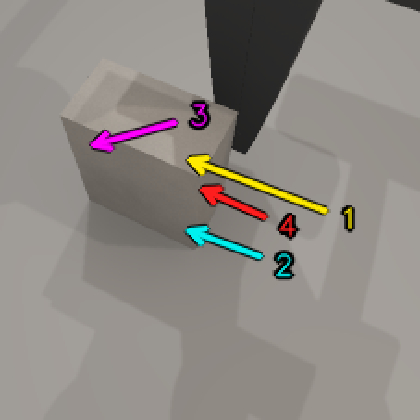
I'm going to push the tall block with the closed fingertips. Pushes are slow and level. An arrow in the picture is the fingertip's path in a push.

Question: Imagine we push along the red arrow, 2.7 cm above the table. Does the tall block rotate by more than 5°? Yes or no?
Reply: No
